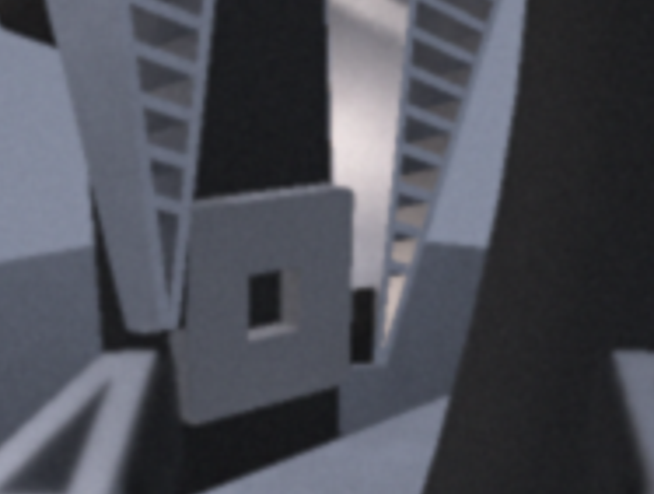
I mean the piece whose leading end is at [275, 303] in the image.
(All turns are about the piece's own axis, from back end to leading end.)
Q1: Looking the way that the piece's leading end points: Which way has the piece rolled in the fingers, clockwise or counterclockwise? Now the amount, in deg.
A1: 18.5° clockwise
